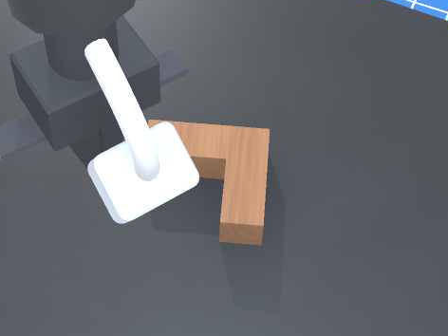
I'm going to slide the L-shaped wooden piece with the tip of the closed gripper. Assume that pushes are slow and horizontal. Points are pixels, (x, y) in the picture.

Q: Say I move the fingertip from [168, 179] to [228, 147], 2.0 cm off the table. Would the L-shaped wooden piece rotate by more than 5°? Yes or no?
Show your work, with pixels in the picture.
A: In the picture, it goes mostly right.
The center of mass is at [220, 169]. Projected to the push's height, it's at [220, 164].
The push's line passes above the center of mass.
Pushing right, above the center of mass, turns it clockwise.
Answer: Yes
